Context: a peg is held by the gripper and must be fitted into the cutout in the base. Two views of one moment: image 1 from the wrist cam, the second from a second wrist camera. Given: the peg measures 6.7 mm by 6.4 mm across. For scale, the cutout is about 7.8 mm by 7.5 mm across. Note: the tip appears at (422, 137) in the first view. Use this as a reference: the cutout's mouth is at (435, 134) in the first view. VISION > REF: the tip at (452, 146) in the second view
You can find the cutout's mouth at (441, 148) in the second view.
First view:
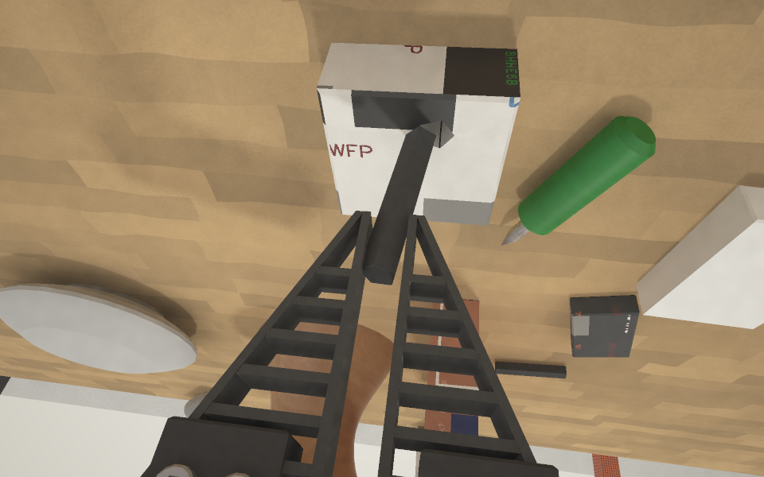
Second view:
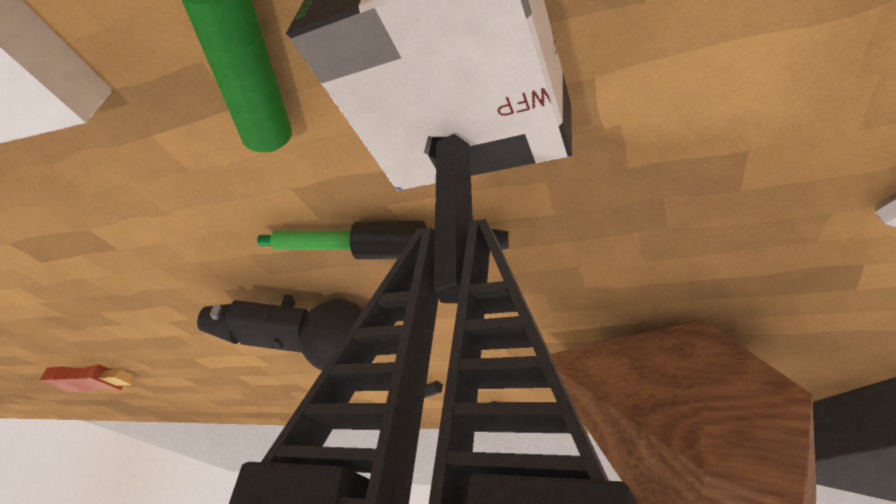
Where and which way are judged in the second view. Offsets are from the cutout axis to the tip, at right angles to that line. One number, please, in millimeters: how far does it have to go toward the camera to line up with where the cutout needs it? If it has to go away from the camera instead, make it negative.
-2 mm

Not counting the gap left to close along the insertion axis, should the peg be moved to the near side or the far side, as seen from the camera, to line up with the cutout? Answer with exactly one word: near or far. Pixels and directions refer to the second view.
far

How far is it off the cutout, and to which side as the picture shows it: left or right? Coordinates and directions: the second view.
2 mm to the right

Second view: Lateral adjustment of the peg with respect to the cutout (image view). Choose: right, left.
Left

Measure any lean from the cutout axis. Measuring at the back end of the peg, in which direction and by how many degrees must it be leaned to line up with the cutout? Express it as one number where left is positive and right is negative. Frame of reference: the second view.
+7.0°

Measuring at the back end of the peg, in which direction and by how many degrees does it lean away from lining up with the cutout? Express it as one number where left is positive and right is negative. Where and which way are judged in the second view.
-7.0°

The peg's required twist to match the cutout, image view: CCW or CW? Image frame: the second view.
CW

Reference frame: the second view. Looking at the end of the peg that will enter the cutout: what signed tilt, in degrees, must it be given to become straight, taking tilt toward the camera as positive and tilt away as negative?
3.8°

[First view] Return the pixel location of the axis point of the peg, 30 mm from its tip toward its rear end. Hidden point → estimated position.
(386, 249)

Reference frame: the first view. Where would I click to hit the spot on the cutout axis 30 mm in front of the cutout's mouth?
(424, 250)

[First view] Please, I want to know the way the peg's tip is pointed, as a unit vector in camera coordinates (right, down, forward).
[0.26, -0.80, 0.55]

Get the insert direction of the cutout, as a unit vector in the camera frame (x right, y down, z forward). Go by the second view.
[0.13, -0.82, 0.56]

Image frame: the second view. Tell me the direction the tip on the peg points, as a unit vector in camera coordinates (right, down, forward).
[0.00, -0.80, 0.61]

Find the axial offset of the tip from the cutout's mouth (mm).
1 mm

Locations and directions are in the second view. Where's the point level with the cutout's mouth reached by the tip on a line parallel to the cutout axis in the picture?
(452, 144)

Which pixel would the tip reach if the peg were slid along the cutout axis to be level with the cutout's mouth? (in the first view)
(422, 135)

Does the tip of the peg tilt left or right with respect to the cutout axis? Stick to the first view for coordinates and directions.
right
